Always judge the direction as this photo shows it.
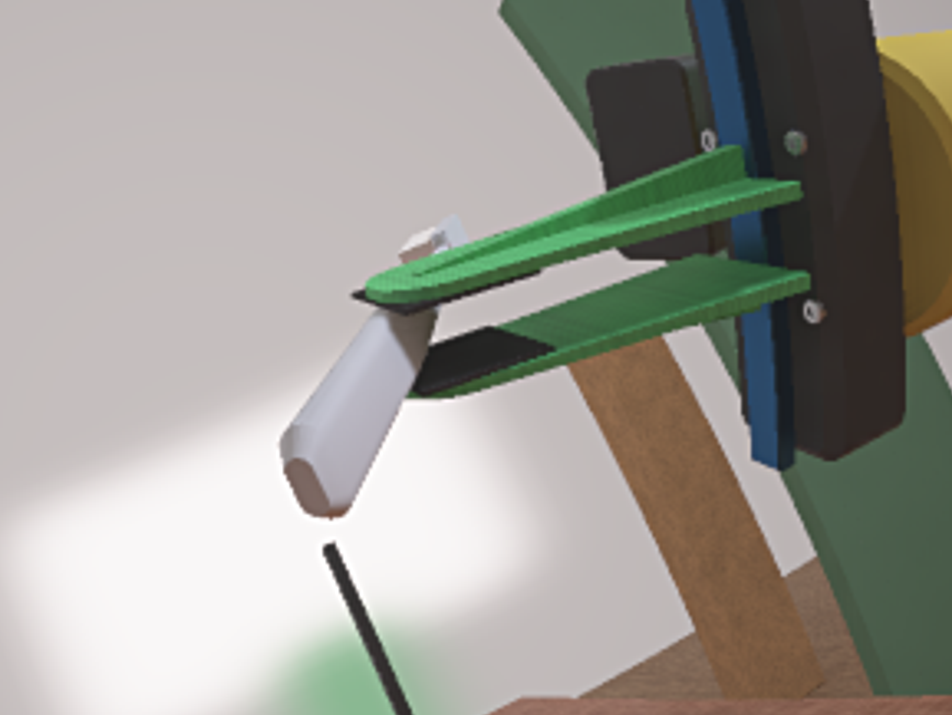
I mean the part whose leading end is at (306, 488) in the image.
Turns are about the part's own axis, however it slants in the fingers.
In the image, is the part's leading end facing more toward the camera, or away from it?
Toward
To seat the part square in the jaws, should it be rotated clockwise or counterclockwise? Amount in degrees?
Clockwise, 12.5°
